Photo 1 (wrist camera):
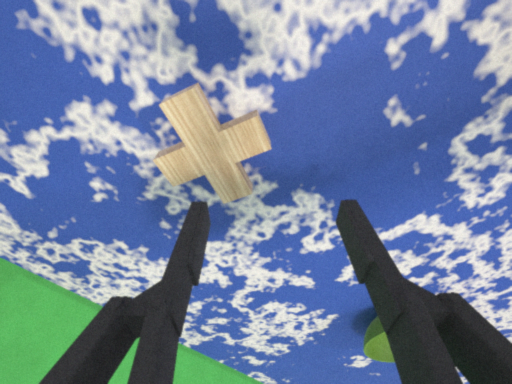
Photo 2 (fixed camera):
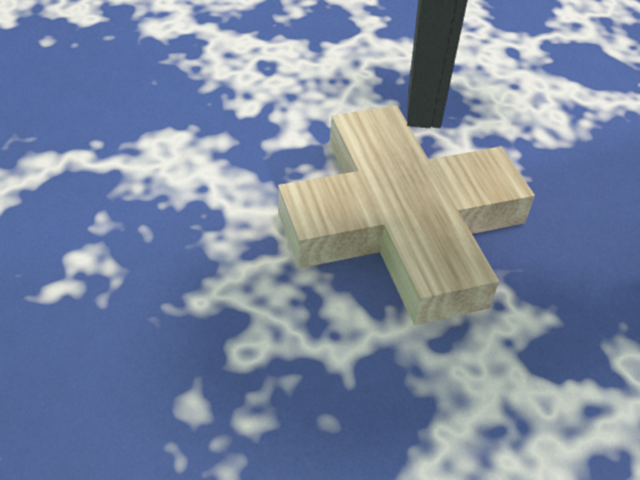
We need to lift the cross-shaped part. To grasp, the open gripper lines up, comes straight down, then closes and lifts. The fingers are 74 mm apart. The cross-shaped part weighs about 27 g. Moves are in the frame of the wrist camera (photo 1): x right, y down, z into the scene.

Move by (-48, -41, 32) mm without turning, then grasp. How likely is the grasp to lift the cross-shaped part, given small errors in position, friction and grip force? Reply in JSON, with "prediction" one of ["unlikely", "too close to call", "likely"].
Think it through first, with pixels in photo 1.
Open fingertips: (149, 150) and (254, 149)
Their height above the table: 6 mm
Way in: a finger hits the cross-shaped part at (254, 155).
Answer: {"prediction": "unlikely"}
